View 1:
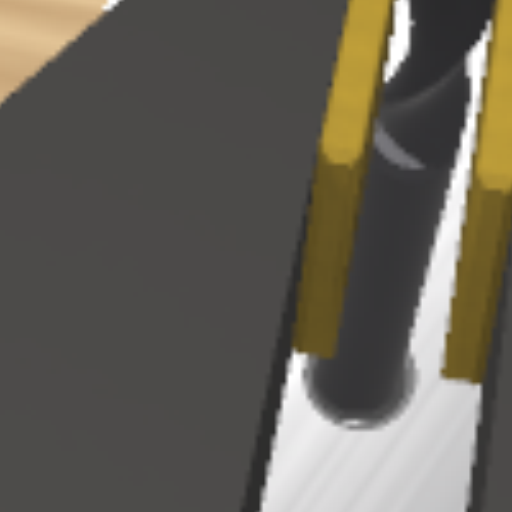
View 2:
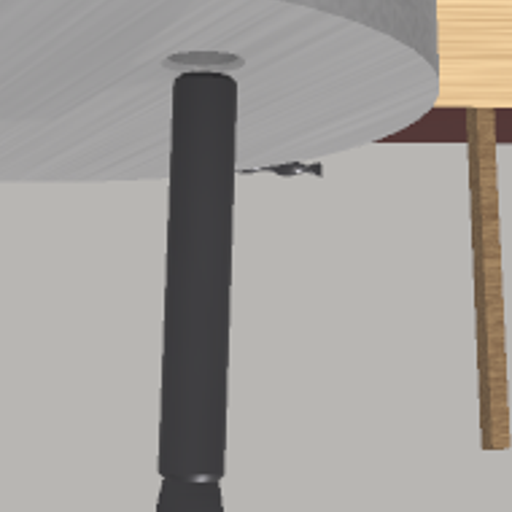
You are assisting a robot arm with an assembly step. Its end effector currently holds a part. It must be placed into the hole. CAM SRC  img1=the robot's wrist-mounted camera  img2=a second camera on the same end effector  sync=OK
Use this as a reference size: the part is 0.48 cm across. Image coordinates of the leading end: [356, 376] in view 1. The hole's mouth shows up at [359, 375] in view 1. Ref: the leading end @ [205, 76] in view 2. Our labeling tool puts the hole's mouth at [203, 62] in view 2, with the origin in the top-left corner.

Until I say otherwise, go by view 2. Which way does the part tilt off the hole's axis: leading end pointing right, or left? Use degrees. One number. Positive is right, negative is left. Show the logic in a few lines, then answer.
Leading end at [205, 76]
20 mm back along its center line: [195, 352]
If it were straight, that would be at [206, 351]
The difference has a component of 10.9 px left
At about 14.11 px/mm, that's 10.9 / 14.11 = 0.8 mm
Its back end leans asin(0.8 / 20) = 2° that way, so its leading end points right
=> +2
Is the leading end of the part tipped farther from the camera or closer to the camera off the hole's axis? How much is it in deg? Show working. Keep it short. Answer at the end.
If it were straight, the part would be seen about 75° from end-on
It's seen about 80° from end-on
Its back end leans 80 - 75 = 5° farther from the camera, so its leading end points closer to the camera
=> 5° closer
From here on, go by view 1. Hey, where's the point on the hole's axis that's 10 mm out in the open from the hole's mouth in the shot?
[368, 312]
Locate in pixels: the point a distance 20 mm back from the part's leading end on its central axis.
[392, 215]
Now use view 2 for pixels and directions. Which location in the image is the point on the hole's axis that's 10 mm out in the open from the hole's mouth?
[203, 195]
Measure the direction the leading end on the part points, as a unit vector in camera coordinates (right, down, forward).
[0.04, -0.98, 0.17]
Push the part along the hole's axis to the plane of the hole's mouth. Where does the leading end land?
[205, 60]
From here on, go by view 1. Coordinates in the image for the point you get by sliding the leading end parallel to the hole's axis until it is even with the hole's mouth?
[355, 383]
